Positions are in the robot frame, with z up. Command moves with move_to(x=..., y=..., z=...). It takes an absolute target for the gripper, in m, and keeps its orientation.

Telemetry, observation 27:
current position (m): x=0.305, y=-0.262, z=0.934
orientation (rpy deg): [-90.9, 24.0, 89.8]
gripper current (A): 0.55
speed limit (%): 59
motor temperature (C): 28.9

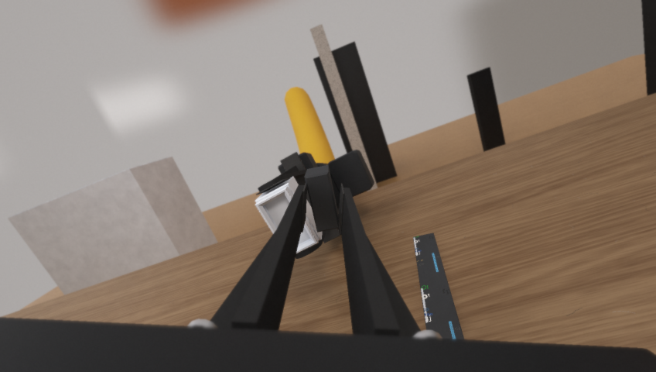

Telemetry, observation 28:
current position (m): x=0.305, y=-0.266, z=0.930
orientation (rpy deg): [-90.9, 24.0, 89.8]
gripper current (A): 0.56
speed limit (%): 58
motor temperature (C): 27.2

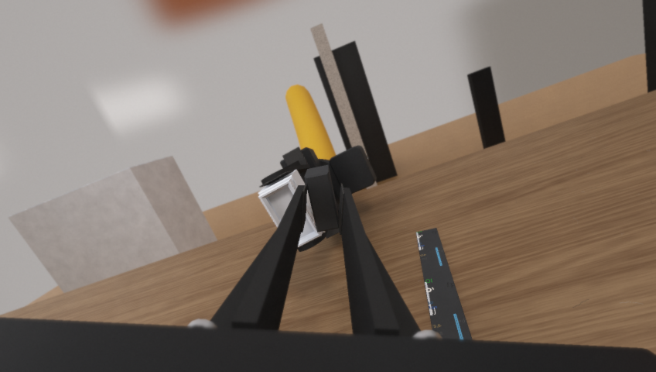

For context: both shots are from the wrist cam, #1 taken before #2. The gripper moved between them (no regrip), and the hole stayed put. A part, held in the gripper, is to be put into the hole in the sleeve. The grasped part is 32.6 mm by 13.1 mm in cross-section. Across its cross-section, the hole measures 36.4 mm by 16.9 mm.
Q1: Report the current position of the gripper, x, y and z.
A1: x=0.305, y=-0.266, z=0.930
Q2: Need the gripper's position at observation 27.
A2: x=0.305, y=-0.262, z=0.934
